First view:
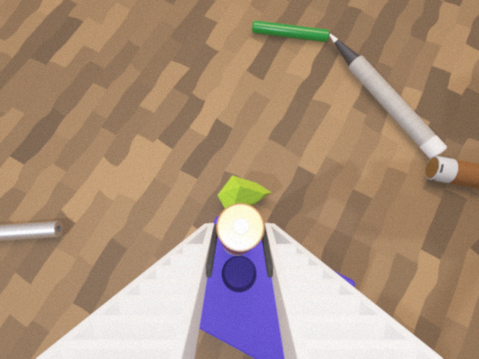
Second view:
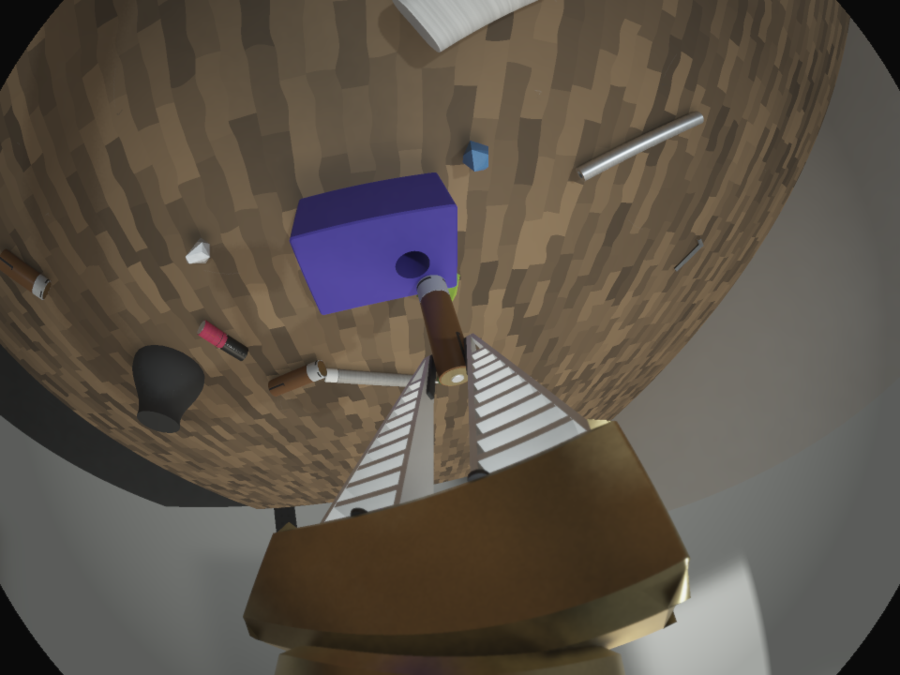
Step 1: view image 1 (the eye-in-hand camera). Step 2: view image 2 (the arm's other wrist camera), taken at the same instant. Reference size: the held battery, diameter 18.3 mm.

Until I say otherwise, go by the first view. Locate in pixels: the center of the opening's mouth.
(239, 273)
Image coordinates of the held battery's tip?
(237, 239)
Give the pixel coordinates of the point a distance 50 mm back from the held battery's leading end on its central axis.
(239, 230)
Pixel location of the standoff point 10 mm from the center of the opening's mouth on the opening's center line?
(239, 274)
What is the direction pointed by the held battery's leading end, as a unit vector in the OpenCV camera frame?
[-0.03, 0.26, 0.96]
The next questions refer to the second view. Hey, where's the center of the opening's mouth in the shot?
(412, 265)
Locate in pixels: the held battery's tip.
(431, 285)
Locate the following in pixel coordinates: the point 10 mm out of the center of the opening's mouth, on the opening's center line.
(415, 276)
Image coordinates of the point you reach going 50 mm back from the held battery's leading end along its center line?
(450, 352)
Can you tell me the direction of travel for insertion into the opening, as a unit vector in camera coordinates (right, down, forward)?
[-0.26, -0.77, 0.58]
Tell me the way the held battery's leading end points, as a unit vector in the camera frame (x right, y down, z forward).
[-0.23, -0.78, 0.58]
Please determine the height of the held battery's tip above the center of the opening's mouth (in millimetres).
3 mm
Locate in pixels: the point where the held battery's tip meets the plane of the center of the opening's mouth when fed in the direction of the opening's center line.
(430, 282)
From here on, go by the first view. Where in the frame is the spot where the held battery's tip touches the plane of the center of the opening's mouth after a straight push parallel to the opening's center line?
(237, 240)
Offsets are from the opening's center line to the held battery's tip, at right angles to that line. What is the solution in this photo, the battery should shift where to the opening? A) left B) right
B
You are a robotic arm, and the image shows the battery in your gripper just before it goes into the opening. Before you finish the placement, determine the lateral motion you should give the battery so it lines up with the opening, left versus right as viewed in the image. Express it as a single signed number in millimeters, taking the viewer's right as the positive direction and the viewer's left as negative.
+1 mm
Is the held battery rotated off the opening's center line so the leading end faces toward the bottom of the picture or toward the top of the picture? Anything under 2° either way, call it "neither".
neither
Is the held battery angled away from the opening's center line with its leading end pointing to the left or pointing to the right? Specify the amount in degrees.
Left, 2°
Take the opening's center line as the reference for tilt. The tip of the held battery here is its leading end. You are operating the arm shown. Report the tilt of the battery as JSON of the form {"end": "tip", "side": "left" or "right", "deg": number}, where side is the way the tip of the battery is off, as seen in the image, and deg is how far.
{"end": "tip", "side": "left", "deg": 2}
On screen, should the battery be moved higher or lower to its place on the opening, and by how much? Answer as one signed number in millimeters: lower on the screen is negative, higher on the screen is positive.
-19 mm
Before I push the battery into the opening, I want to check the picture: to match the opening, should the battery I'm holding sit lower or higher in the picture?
lower
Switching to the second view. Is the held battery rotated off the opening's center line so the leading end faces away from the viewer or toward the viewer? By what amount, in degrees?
0°
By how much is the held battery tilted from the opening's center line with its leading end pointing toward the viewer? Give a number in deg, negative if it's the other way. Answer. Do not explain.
0
